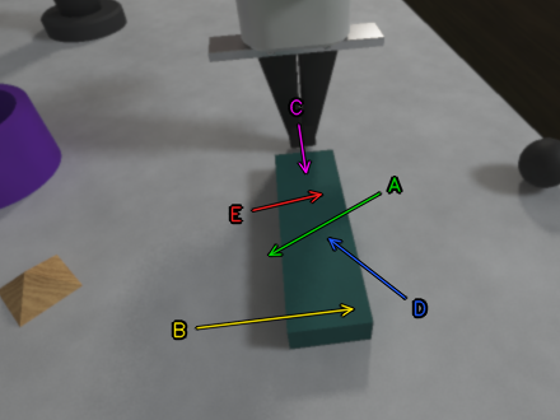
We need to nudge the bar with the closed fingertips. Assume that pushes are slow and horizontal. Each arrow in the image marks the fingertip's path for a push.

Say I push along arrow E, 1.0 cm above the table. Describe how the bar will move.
It slides, and turns clockwise by about 30° (seen from above).
